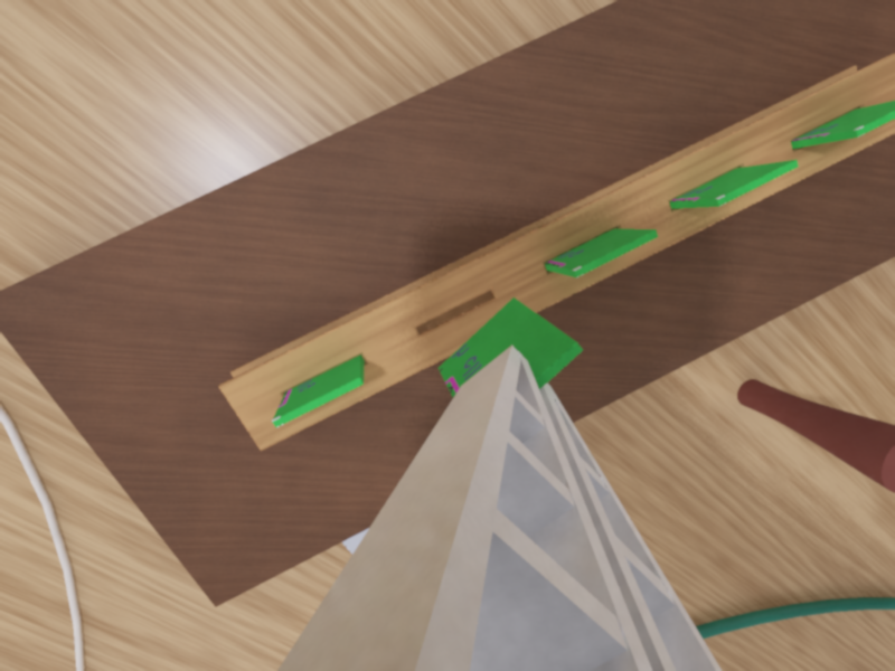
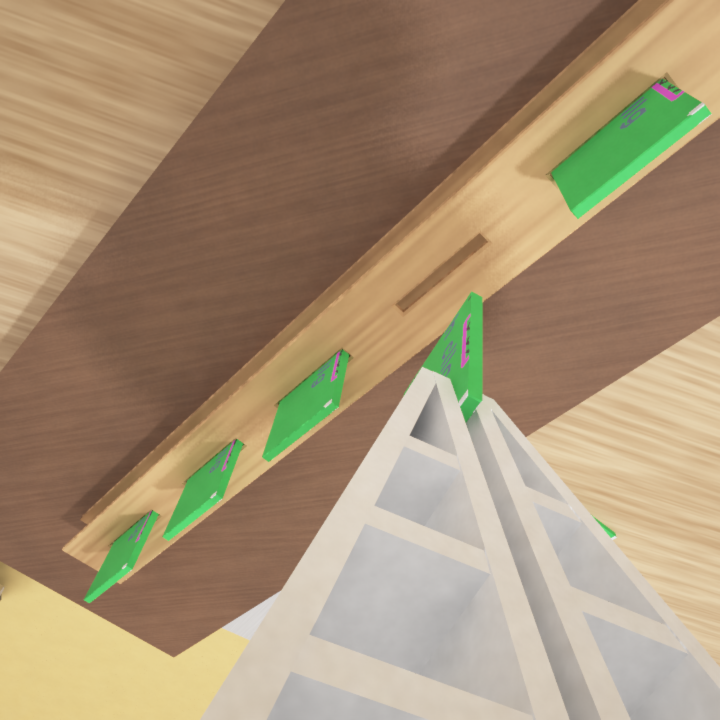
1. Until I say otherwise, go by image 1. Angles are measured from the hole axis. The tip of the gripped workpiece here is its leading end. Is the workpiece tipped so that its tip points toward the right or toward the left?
Its tip points toward the left.
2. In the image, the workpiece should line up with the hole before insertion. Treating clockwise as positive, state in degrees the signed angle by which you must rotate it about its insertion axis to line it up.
+18°
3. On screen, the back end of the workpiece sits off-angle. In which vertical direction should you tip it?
Up
